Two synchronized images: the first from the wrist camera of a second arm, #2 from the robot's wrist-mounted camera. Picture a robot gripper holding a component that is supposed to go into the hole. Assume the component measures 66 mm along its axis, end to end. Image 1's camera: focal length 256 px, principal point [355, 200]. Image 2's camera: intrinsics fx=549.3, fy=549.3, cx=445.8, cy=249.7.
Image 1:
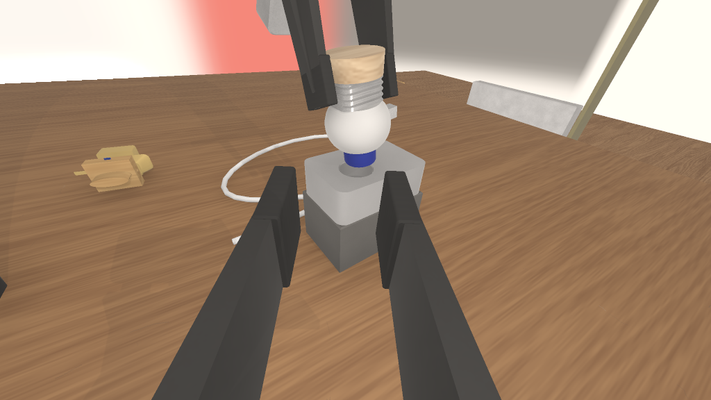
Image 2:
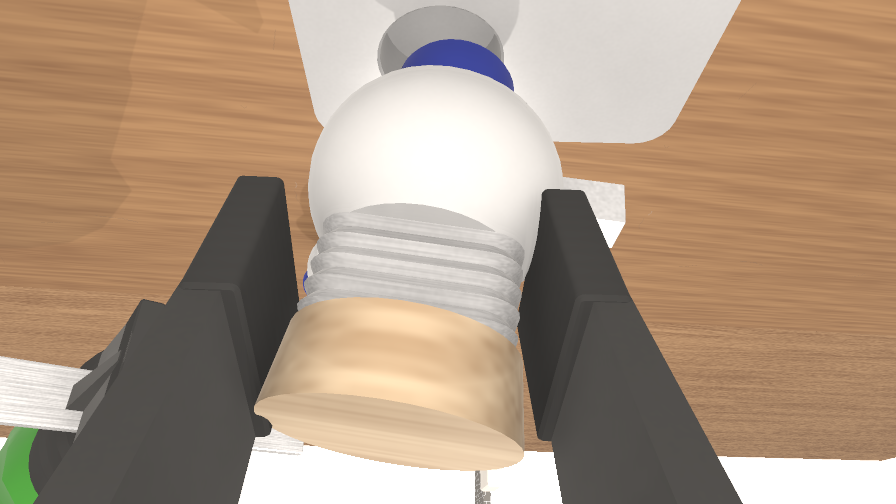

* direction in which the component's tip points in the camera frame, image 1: [0.07, 0.76, 0.64]
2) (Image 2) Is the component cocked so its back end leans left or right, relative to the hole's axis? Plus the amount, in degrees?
left, 8°
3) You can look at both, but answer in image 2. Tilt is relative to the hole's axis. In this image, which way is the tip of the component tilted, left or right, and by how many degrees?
Right, 8 degrees
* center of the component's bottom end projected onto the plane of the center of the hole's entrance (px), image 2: [456, 63]
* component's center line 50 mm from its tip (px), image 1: [354, 83]
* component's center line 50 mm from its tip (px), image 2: [411, 324]
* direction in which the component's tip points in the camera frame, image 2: [0.14, -0.84, 0.53]
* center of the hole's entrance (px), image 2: [440, 62]
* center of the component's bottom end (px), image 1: [360, 159]
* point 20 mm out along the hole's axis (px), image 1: [357, 141]
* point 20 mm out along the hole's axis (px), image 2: [440, 138]
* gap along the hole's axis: 6.3 mm
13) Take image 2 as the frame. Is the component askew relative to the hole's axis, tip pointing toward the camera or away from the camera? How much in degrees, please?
away, 1°
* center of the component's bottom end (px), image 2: [456, 86]
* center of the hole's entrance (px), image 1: [356, 168]
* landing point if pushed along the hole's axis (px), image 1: [359, 167]
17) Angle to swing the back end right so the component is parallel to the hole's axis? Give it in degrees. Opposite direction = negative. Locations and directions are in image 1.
7
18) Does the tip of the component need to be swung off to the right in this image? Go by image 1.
No.
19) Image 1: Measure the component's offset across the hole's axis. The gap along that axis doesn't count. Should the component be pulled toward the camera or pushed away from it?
pulled
